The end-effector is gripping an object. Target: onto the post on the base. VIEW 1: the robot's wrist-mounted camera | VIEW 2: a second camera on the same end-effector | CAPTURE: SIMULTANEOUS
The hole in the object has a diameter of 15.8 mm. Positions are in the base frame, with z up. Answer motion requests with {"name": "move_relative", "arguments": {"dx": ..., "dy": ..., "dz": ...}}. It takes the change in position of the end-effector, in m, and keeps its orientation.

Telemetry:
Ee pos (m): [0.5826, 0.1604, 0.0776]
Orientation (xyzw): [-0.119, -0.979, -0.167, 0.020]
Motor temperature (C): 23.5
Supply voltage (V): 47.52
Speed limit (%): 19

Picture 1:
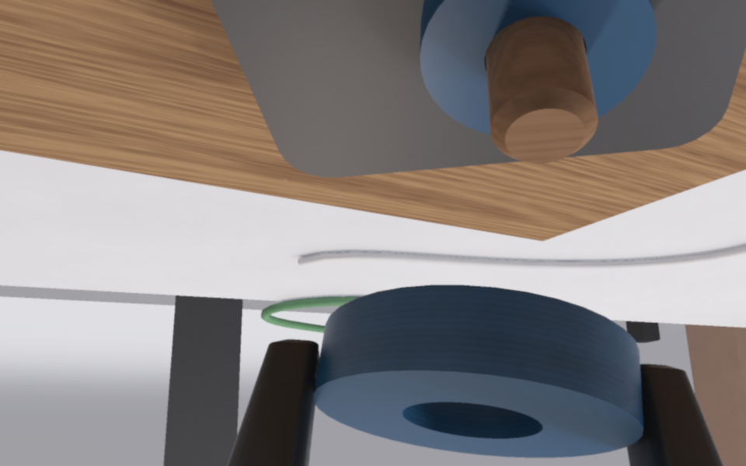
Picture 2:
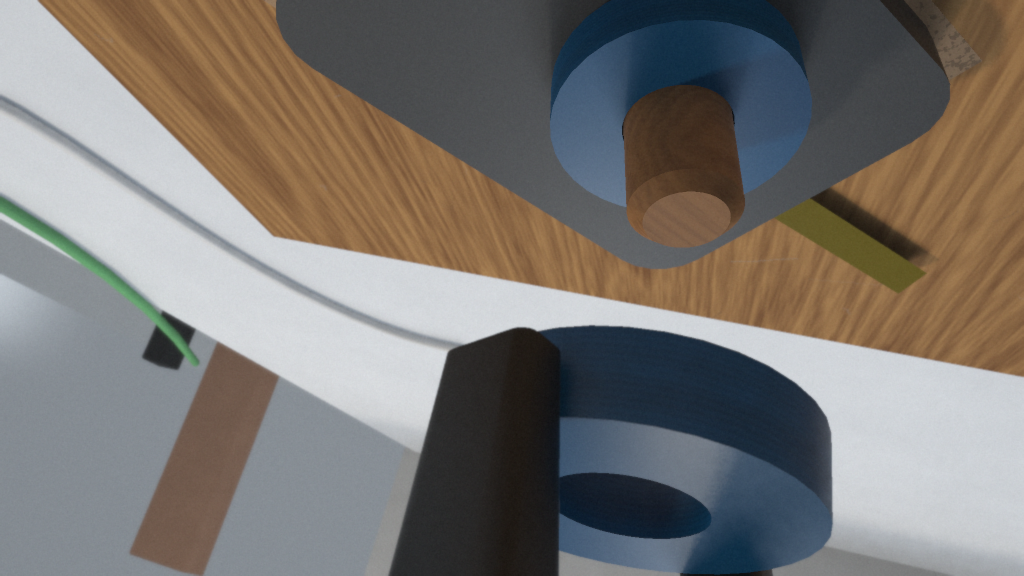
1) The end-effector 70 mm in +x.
{"name": "move_relative", "arguments": {"dx": 0.0700, "dy": 0.0000, "dz": 0.0000}}
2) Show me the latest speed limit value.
19%
